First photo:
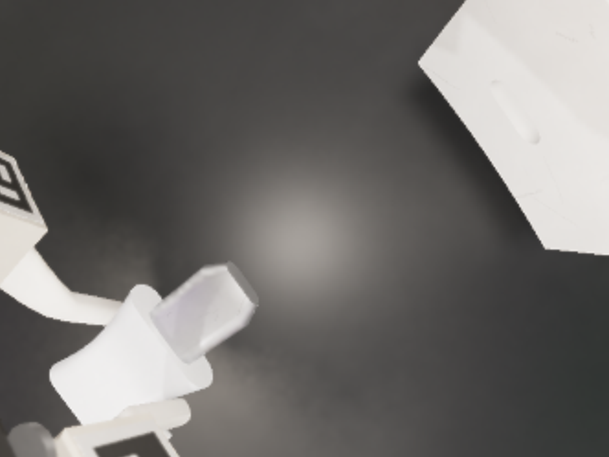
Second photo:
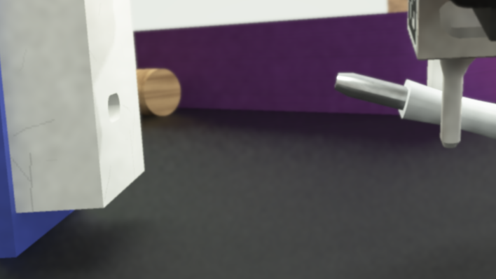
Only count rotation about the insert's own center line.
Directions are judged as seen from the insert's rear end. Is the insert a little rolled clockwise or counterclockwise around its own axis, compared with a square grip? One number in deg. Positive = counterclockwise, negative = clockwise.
-17
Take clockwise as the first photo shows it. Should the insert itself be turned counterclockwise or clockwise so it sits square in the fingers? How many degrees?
clockwise, 17°
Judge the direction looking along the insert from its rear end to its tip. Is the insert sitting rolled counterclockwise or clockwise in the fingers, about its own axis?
clockwise
